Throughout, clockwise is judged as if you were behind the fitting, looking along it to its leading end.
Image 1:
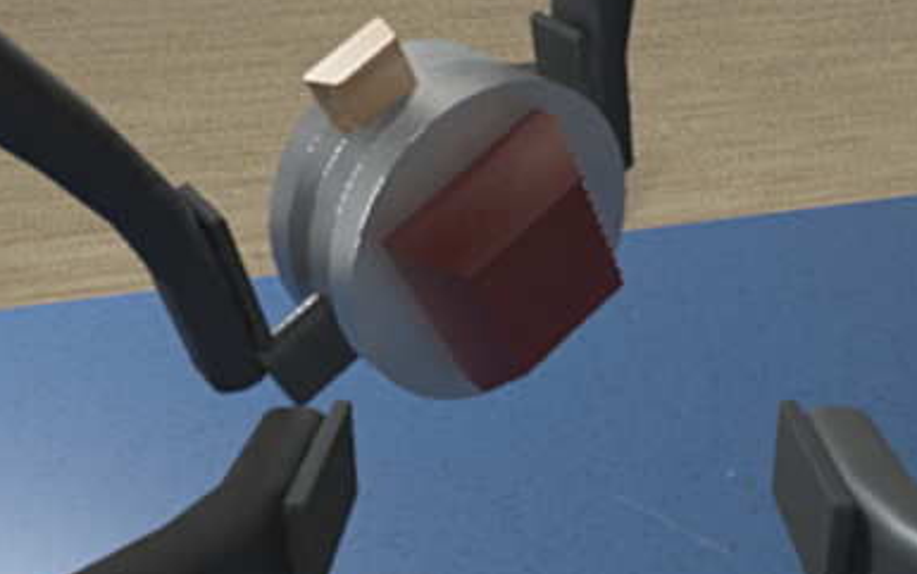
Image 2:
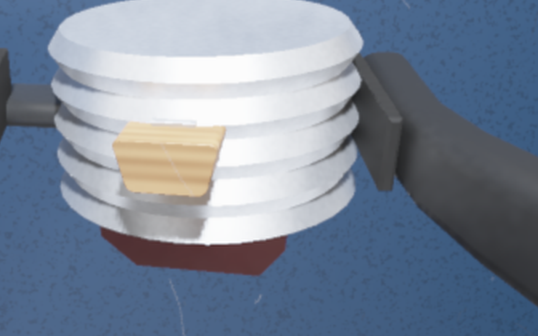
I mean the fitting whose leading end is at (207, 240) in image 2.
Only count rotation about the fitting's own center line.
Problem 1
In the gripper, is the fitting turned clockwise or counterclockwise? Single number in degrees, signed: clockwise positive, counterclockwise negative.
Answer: +13
